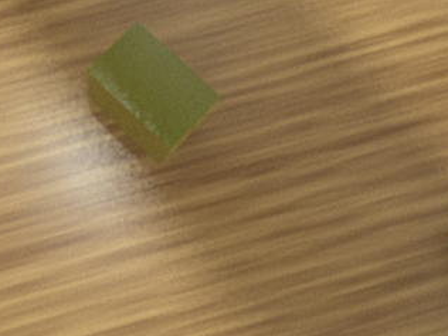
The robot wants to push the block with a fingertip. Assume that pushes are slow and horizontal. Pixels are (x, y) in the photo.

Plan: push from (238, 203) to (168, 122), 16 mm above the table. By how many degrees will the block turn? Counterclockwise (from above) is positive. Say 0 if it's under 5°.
0
